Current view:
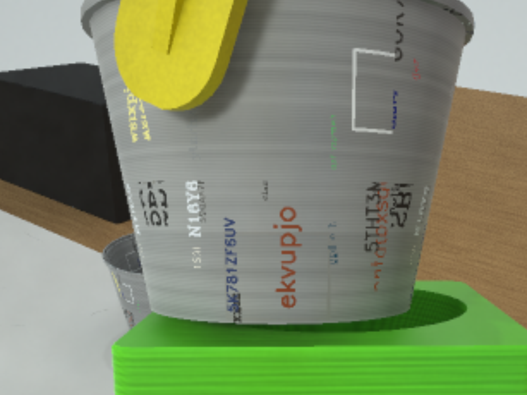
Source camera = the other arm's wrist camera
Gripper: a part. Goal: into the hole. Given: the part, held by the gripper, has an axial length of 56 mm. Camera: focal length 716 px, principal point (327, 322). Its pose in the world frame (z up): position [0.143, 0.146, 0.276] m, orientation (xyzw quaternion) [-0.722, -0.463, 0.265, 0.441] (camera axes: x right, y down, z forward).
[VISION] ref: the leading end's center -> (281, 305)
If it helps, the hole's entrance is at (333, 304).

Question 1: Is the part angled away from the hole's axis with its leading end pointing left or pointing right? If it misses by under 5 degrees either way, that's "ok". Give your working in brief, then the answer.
Leading end at (281, 305)
50 mm back along its center line: (280, 60)
If it were straight, that would be at (277, 57)
The difference has a component of 2.9 px right
At about 4.99 px/mm, that's 2.9 / 4.99 = 0.6 mm
Its rear end leans asin(0.6 / 50) = 1° that way, so its leading end points left
So: ok
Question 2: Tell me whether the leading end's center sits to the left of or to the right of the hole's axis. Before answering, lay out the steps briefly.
Leading end at (281, 305), hole at (333, 304)
Gap along the axis ≈ 1.8 mm
Pushed straight in, it lands at (281, 313)
Its miss has a component of 51.6 px left
Scale that way ≈ 4.53 px/mm
Offset = 51.6 / 4.53 = 11.4 mm
So: left
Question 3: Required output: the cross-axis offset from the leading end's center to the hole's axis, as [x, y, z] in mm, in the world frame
[-5.0, 14.8, -2.9]
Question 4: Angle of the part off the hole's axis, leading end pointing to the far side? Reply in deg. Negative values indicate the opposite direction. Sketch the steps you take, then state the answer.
Leading end at (281, 305)
50 mm back along its center line: (280, 60)
If it were straight, that would be at (277, 57)
The difference has a component of 2.4 px to the far side
At about 0.81 px/mm, that's 2.4 / 0.81 = 3.0 mm
Its rear end leans asin(3.0 / 50) = 3° that way, so its leading end points to the near side
So: -3
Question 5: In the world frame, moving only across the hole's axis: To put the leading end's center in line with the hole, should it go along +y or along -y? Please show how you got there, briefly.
Move right ≈ 11.4 mm, along [0.41, 0.91, 0.02]
Move to the far side ≈ 11.0 mm, along [-0.87, 0.39, -0.28]
y: 11.4 × 0.91 + 11.0 × 0.39 = 14.7 mm
So: +y
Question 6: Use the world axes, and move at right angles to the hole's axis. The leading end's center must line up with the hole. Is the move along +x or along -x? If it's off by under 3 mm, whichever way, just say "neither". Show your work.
Move right ≈ 11.4 mm, along [0.41, 0.91, 0.02]
Move to the far side ≈ 11.0 mm, along [-0.87, 0.39, -0.28]
x: 11.4 × 0.41 + 11.0 × -0.87 = -4.9 mm
So: -x
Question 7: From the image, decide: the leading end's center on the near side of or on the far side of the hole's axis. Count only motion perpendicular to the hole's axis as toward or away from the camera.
near side
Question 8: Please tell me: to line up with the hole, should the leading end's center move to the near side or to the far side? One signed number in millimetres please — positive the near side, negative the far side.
-11.0
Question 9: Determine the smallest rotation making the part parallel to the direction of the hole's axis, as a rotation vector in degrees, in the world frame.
[2, 3, 0]
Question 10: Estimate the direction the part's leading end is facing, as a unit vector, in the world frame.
[0.31, -0.13, -0.94]
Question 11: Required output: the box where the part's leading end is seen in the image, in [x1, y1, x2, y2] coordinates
[151, 292, 409, 324]
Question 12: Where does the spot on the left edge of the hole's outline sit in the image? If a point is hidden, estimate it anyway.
(201, 305)
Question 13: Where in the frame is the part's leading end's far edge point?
(285, 292)
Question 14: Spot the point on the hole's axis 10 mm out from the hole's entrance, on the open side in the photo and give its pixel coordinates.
(333, 260)
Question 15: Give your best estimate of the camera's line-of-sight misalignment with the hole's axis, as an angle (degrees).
80 degrees
